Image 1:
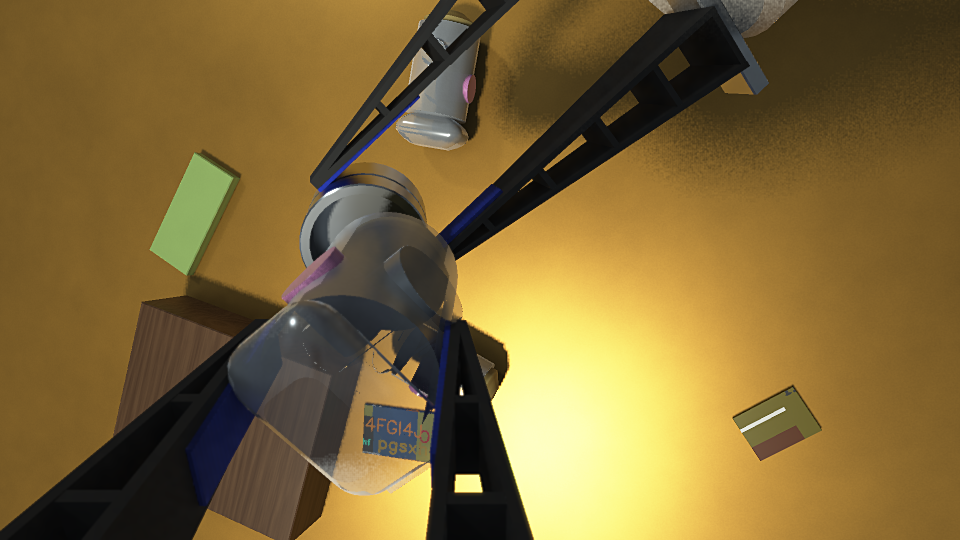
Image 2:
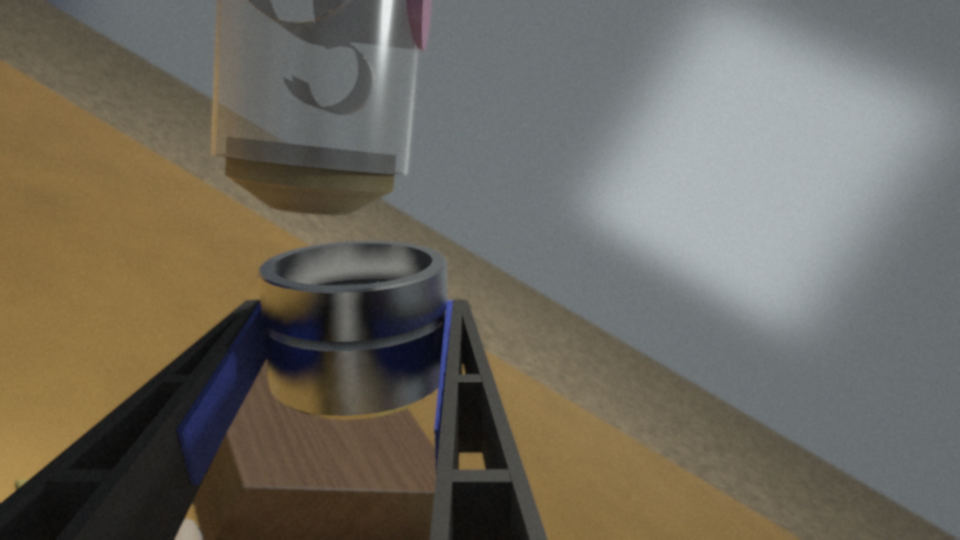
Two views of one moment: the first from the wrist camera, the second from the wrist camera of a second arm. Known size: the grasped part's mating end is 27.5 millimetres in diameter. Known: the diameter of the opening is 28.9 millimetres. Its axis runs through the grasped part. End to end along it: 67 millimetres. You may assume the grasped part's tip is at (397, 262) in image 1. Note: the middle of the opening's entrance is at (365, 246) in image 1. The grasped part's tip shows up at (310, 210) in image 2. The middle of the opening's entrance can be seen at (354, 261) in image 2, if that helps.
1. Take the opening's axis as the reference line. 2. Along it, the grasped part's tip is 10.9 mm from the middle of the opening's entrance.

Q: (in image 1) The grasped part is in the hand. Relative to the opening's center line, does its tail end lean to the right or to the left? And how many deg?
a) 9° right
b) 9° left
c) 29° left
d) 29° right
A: b
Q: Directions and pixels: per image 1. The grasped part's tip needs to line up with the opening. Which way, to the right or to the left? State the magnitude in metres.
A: 0.0084 m left
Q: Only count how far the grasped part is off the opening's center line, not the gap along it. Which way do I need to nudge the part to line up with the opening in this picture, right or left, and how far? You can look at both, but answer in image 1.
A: Left, 8.4 mm
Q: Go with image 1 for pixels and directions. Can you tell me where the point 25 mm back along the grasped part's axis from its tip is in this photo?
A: (378, 307)
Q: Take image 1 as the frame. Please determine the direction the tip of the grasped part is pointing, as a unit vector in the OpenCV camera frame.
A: [0.04, -0.40, 0.92]
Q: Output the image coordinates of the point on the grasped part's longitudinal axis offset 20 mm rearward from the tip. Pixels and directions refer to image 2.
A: (318, 89)
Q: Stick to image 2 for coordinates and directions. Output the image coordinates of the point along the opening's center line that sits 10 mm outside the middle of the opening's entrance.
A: (351, 208)
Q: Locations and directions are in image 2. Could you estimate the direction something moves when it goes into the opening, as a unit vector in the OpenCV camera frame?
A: [0.00, 0.96, 0.28]
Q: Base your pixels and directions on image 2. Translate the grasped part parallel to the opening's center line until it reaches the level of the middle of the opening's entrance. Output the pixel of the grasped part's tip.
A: (315, 271)
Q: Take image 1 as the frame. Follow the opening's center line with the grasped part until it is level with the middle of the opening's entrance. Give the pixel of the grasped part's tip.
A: (397, 246)
